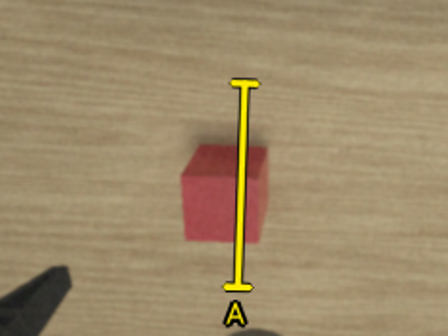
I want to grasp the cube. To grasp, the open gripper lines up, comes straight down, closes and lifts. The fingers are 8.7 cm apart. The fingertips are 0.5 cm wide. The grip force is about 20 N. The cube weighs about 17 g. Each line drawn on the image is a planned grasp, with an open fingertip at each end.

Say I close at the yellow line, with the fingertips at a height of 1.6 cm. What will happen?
It's held firmly, and lifts cleanly.
